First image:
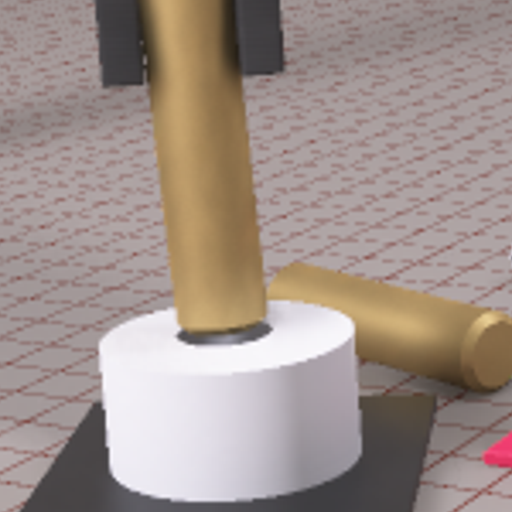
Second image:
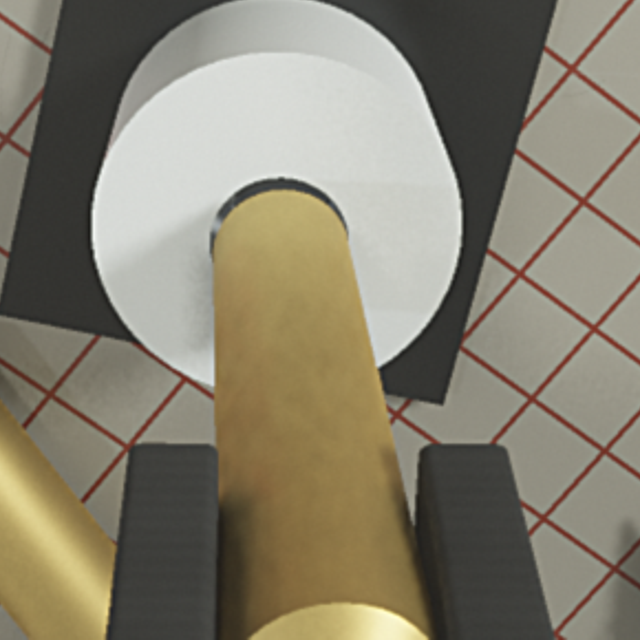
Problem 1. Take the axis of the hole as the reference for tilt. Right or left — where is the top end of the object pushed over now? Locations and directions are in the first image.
It is pushed over to the left.

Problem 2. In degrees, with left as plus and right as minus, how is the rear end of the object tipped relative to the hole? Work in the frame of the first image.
+2°
